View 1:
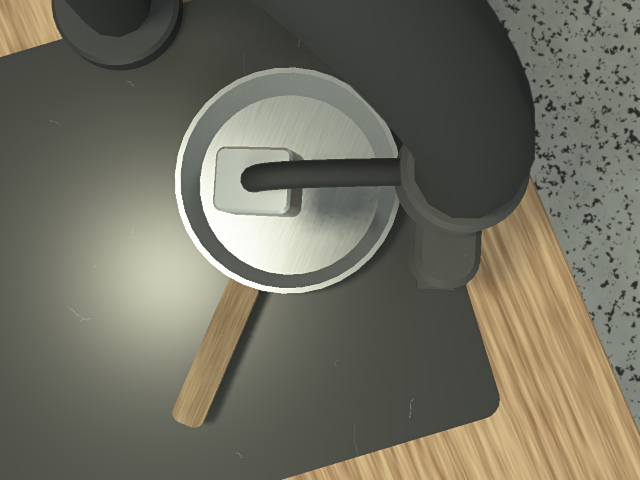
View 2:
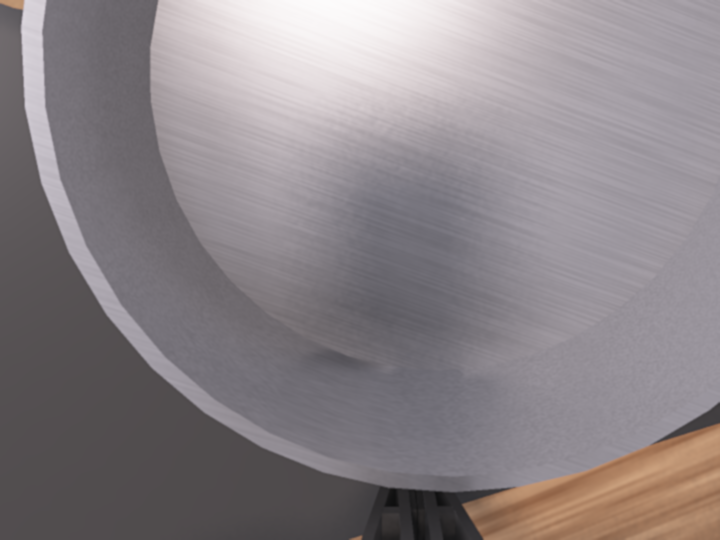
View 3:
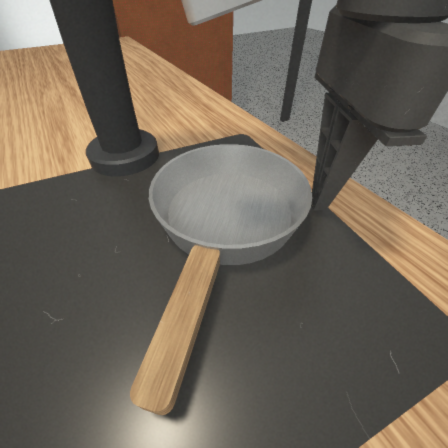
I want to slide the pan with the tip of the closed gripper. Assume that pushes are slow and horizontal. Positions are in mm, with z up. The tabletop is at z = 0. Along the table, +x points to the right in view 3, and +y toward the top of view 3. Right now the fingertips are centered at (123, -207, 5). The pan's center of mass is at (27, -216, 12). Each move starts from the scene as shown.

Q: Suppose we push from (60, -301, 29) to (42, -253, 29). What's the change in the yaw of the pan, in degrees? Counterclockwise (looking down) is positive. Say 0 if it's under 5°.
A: 0

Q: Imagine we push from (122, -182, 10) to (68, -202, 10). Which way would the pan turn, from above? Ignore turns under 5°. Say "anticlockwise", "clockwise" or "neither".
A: neither

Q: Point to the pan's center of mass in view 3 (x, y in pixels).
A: (227, 208)

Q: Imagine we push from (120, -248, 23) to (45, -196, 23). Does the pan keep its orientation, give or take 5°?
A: No

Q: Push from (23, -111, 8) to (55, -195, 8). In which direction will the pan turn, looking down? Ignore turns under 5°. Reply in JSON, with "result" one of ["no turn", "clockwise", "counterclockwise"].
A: {"result": "clockwise"}

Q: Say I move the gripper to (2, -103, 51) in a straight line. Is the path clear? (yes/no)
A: no

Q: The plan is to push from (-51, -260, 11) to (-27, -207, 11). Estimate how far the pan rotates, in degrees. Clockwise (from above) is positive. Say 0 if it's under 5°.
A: 25

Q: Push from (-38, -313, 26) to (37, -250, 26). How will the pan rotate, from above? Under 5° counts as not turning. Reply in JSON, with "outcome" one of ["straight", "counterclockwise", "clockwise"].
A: {"outcome": "counterclockwise"}

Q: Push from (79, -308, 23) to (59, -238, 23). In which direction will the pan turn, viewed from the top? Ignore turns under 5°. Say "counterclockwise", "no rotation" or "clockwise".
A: counterclockwise

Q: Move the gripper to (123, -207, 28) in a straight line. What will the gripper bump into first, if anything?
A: Nothing

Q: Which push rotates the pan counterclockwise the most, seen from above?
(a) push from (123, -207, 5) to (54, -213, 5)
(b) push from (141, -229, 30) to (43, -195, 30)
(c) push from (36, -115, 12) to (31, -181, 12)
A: (b)

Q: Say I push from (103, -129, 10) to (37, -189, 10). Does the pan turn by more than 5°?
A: Yes

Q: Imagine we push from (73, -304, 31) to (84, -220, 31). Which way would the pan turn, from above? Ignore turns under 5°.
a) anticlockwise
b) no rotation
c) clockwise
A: a

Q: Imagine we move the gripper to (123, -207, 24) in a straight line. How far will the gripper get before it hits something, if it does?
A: All the way
